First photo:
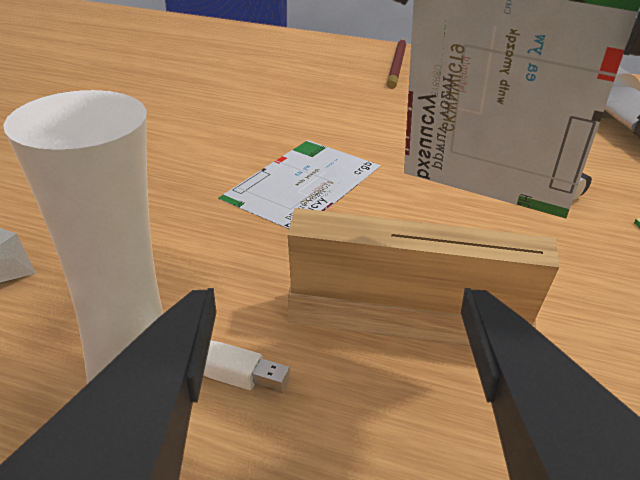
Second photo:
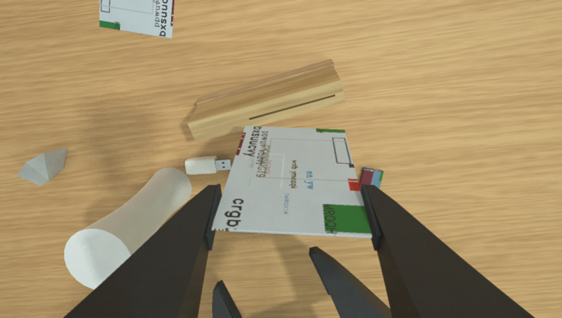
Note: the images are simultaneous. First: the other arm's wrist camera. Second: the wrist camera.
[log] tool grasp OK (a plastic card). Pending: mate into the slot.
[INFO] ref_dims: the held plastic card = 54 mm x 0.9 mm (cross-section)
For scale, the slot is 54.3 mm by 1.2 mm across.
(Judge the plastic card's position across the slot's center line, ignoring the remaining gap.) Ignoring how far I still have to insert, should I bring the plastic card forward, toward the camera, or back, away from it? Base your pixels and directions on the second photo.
I should bring it forward.
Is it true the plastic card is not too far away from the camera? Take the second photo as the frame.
No
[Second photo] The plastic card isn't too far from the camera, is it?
Yes, it is.
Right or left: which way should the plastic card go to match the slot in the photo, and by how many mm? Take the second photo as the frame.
Left, 0.7 mm
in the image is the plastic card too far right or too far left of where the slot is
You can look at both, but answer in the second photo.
too far right
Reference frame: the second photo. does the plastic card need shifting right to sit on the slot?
no
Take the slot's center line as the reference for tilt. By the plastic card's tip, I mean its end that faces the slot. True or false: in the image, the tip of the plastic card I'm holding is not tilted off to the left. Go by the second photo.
True
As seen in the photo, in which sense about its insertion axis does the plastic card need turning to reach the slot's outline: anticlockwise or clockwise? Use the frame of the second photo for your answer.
anticlockwise
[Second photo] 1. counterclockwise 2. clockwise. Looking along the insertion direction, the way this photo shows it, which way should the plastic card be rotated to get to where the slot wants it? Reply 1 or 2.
1
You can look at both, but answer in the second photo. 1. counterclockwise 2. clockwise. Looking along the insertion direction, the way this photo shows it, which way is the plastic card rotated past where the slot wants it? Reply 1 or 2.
2
